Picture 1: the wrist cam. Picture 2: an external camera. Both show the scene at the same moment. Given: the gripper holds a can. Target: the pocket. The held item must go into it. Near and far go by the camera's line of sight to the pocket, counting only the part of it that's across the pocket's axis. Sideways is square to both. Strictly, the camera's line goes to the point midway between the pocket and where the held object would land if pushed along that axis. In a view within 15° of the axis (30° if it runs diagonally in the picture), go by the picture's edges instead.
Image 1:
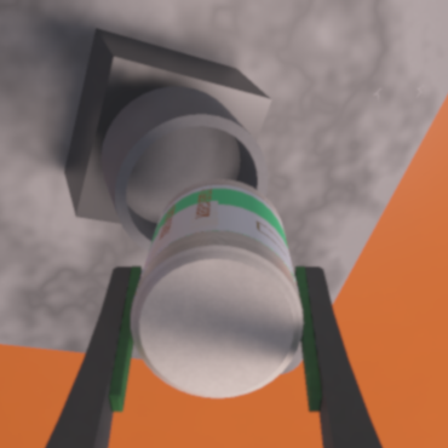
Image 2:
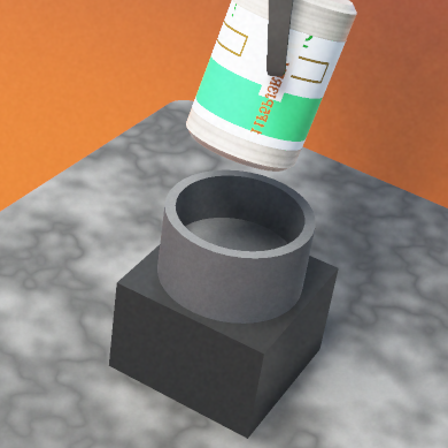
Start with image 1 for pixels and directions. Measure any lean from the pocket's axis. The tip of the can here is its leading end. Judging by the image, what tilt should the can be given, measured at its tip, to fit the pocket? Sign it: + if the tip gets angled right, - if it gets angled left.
-11°
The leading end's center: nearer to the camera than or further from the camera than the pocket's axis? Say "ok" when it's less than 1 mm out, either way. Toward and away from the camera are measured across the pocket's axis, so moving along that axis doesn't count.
further
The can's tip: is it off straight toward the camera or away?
Away, by 18°.
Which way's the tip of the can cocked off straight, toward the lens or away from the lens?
Away
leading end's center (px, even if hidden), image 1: [220, 239]
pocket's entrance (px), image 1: [194, 191]
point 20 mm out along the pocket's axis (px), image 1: [213, 224]
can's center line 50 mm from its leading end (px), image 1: [216, 328]
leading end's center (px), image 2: [238, 149]
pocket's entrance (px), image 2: [239, 211]
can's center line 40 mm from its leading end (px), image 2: [287, 22]
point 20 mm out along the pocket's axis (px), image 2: [248, 157]
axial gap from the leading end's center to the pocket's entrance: 22.5 mm
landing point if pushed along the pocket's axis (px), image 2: [228, 211]
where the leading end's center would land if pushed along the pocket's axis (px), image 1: [197, 202]
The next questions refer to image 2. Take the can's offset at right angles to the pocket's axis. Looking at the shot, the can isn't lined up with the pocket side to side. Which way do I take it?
Right
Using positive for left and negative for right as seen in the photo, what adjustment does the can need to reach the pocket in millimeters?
-3.5 mm
